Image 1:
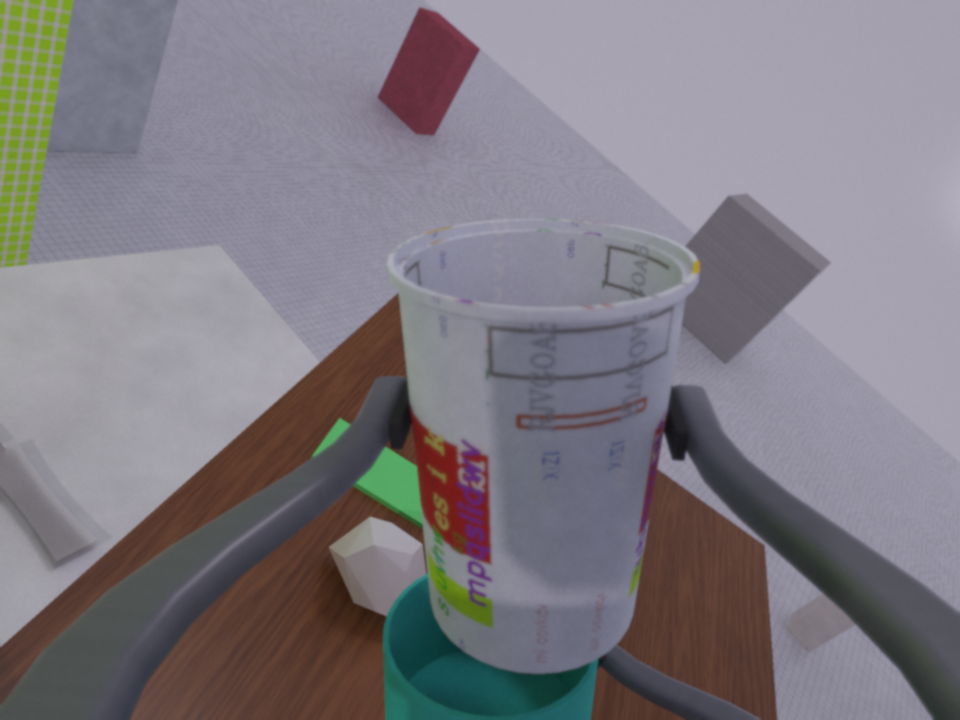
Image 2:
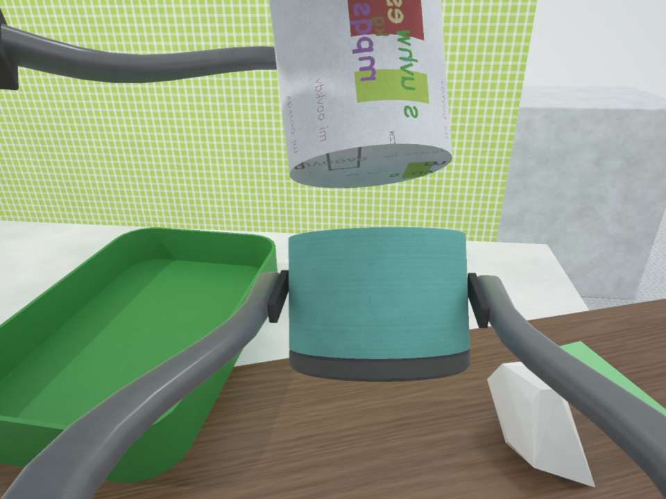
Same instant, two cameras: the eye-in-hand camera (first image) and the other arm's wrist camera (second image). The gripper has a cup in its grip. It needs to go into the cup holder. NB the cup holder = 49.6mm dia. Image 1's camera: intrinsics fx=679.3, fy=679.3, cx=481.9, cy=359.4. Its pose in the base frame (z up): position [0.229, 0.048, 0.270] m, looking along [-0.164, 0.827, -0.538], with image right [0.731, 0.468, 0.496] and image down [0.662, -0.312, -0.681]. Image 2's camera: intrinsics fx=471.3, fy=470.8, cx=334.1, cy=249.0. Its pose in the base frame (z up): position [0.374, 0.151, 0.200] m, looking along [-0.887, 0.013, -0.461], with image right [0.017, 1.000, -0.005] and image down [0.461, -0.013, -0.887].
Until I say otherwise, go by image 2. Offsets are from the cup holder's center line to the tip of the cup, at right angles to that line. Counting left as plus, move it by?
-1 mm
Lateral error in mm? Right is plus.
-1 mm
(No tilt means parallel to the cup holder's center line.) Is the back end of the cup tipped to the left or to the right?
left
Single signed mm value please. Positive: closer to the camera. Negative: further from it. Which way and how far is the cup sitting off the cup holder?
11
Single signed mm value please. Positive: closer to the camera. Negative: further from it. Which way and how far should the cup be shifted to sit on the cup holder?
-11
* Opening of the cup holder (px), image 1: [491, 628]
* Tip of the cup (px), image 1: [531, 588]
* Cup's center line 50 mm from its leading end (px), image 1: [537, 390]
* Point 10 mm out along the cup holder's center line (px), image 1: [492, 595]
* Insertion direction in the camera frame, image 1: [-0.03, 0.93, 0.37]
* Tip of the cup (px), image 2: [369, 169]
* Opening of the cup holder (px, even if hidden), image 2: [375, 238]
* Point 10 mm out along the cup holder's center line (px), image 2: [375, 205]
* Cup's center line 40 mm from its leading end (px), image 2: [356, 33]
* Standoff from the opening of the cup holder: 18 mm
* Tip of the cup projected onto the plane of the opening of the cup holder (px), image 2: [371, 234]
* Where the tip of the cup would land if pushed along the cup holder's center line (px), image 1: [526, 651]
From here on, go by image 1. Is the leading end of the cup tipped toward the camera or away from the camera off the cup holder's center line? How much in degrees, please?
Away, 3.8°
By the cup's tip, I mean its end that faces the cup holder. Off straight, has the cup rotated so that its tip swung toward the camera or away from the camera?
Away from the camera
